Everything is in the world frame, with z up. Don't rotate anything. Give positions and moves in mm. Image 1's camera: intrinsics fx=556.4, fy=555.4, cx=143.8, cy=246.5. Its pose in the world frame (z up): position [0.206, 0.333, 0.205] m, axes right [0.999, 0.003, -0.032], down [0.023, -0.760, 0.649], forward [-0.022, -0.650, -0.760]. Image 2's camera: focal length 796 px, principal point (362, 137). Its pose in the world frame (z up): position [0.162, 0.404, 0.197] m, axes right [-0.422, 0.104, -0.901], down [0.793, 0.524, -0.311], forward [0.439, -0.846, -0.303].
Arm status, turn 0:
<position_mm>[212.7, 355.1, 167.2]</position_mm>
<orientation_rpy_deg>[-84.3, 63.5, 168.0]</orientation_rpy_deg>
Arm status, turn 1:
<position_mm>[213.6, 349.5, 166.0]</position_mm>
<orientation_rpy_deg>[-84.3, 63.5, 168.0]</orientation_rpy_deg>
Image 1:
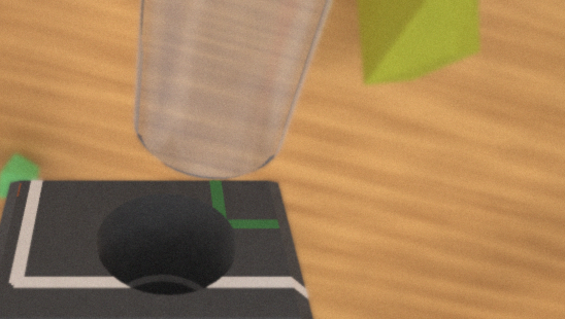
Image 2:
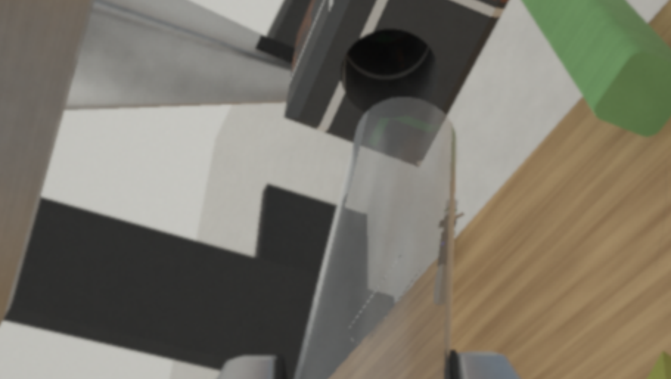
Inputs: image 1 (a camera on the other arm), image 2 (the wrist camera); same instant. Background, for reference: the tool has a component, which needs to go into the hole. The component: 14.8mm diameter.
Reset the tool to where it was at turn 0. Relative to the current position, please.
[-0.9, 5.6, 1.2]
